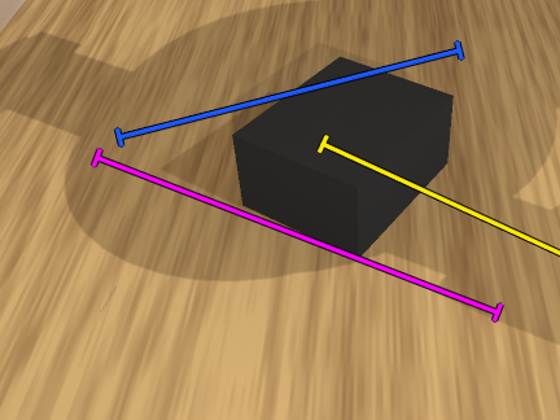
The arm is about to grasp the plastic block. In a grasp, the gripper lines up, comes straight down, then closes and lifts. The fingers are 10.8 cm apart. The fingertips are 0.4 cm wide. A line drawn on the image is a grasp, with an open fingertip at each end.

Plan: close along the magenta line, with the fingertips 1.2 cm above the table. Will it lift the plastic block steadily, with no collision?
No
